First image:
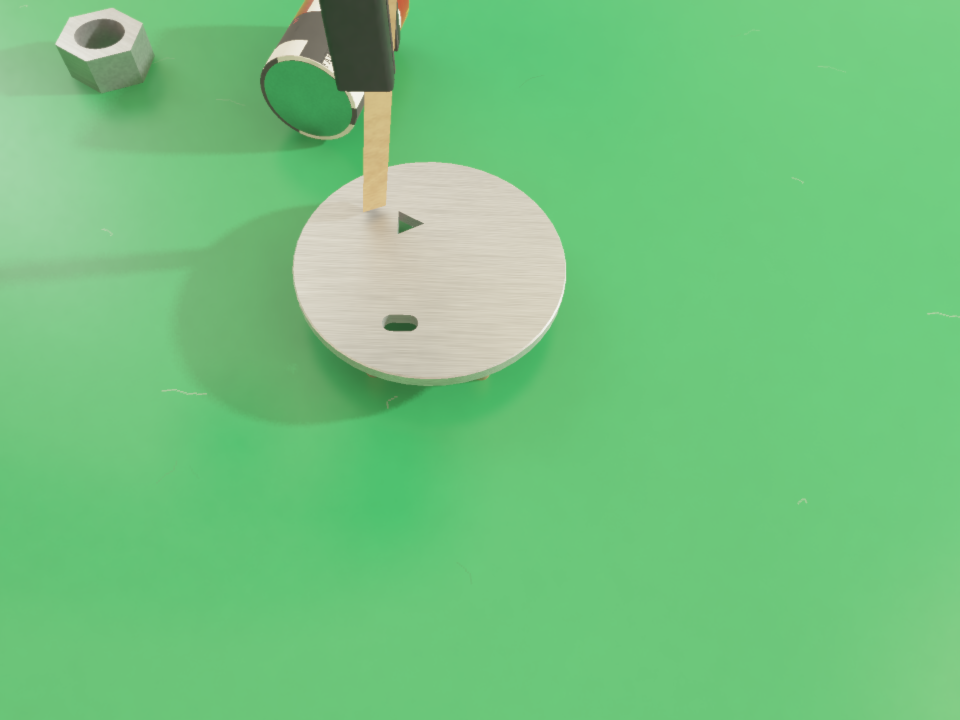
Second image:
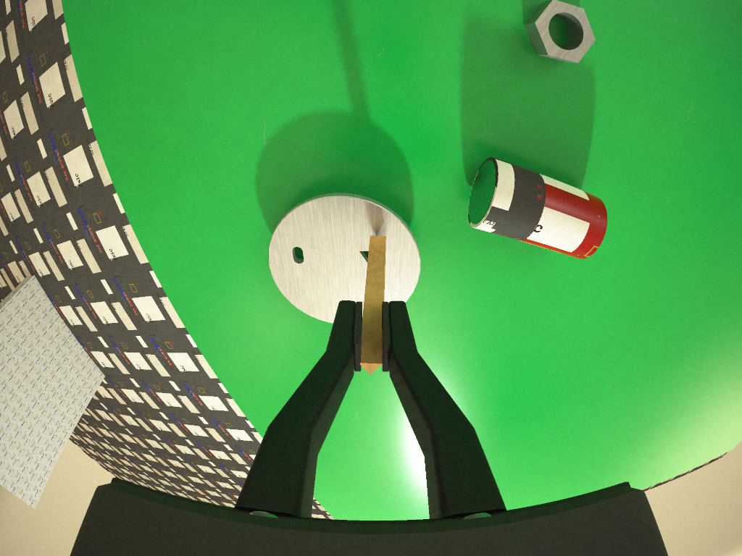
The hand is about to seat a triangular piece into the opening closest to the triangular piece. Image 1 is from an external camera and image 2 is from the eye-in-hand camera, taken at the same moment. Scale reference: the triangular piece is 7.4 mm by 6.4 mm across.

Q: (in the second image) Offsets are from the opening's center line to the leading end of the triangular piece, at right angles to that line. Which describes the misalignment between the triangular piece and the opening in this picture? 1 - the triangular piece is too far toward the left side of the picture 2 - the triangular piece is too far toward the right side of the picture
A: 2

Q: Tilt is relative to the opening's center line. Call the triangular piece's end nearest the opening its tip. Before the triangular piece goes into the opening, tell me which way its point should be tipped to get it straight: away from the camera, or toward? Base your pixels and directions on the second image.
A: Away

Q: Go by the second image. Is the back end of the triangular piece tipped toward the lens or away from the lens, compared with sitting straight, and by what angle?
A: Away from the lens, 5°

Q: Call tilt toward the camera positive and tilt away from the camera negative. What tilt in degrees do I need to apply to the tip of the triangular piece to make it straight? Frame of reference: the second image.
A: -5°

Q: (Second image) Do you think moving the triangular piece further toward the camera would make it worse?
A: Yes
